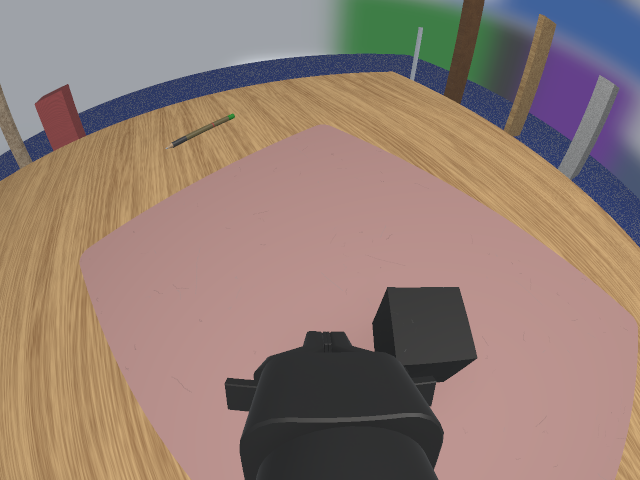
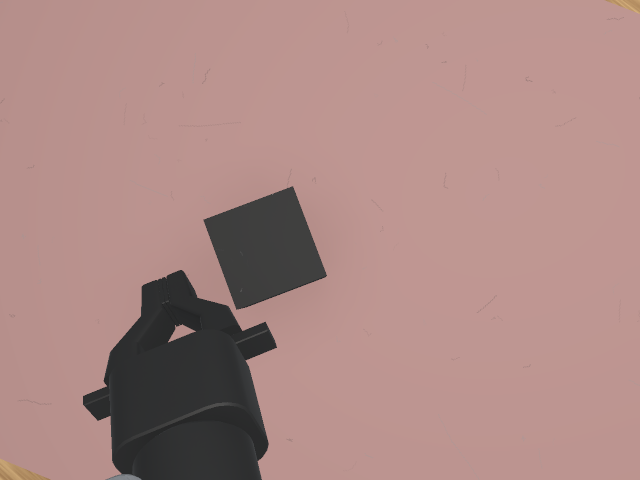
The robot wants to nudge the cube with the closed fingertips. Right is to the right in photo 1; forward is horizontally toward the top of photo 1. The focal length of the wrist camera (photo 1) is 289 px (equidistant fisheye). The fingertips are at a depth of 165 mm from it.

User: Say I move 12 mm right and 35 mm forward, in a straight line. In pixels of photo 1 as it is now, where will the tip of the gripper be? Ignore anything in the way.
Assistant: (342, 296)

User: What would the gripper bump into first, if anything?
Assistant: The cube
